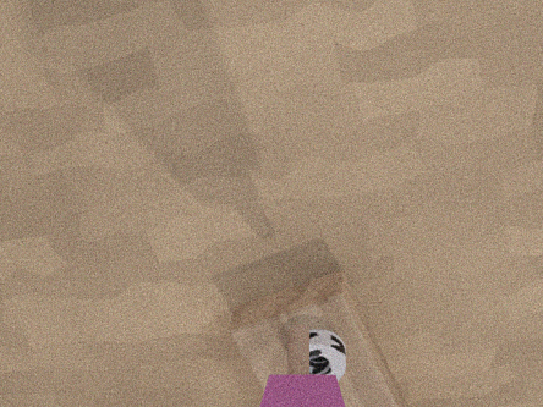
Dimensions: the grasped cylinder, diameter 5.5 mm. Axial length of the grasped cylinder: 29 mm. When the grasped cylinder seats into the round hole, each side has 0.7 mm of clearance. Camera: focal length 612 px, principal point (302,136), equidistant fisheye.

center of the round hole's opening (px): (317,366)
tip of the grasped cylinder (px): (298,331)
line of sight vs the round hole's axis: 39°
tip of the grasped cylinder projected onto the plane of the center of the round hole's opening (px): (299,326)
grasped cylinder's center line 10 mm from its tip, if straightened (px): (296,355)
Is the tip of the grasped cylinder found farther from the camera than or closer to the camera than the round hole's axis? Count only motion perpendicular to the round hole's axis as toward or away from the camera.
closer
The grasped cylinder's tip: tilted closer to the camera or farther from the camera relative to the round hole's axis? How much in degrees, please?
7° closer
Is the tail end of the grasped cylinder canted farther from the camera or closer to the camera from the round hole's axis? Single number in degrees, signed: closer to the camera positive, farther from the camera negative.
-7
